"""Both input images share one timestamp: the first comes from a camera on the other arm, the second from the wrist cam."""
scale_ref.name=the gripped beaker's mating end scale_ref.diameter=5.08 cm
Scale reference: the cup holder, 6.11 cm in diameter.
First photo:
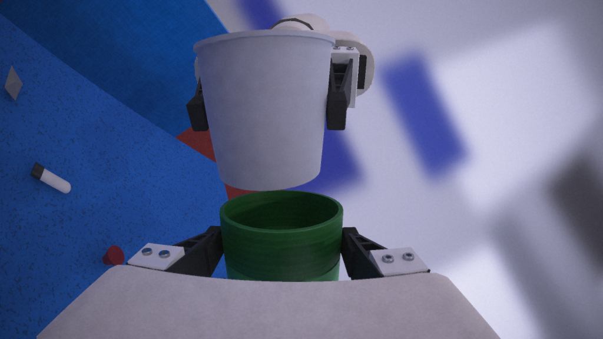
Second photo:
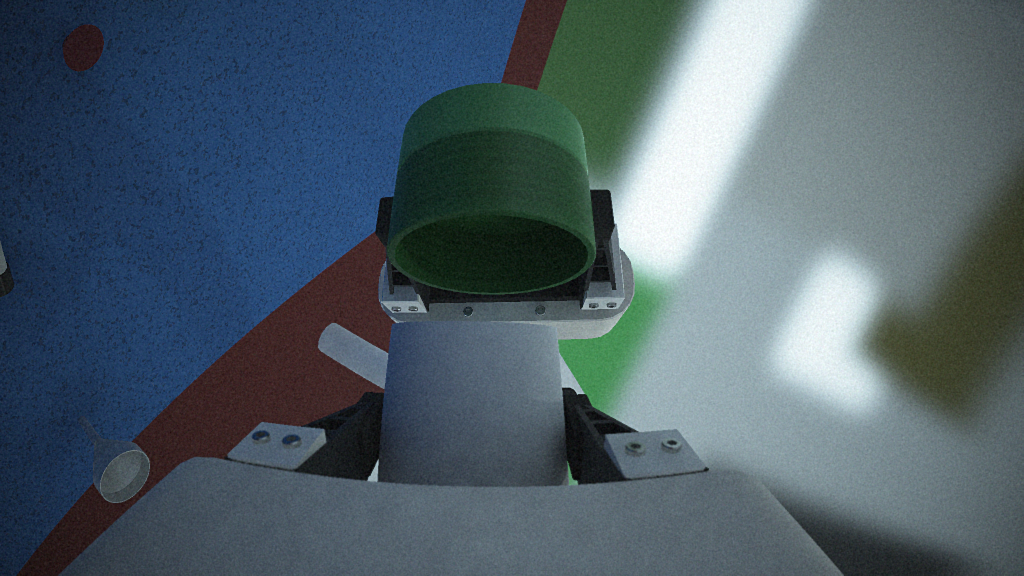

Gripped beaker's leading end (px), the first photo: (269, 169)
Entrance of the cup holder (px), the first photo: (281, 206)
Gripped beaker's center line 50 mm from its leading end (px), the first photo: (264, 67)
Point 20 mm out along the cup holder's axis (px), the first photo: (280, 169)
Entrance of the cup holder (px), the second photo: (491, 261)
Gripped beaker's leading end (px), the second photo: (474, 328)
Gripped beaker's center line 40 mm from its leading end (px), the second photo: (473, 455)
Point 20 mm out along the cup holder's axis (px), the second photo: (490, 323)
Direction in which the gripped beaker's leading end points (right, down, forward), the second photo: [0.01, -0.99, 0.17]
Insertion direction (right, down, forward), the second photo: [-0.01, -0.94, 0.34]
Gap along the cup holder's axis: 21 mm
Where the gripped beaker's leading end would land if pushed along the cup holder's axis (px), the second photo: (475, 266)
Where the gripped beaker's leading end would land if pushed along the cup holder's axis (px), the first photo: (270, 207)

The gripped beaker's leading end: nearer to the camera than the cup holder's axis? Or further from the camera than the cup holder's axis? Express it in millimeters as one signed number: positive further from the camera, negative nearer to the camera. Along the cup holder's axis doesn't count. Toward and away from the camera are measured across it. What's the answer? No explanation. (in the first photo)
-3

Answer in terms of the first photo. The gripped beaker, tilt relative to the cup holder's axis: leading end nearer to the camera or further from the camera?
Further

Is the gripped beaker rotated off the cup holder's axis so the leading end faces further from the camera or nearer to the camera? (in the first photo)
Further

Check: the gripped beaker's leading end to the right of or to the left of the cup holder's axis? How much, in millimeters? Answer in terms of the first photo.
Left, 6 mm

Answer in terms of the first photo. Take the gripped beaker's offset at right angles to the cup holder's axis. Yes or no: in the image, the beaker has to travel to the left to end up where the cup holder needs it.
No

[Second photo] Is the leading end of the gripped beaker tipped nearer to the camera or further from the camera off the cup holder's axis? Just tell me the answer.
Nearer

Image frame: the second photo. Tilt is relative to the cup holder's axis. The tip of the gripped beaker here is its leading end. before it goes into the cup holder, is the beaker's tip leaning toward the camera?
yes
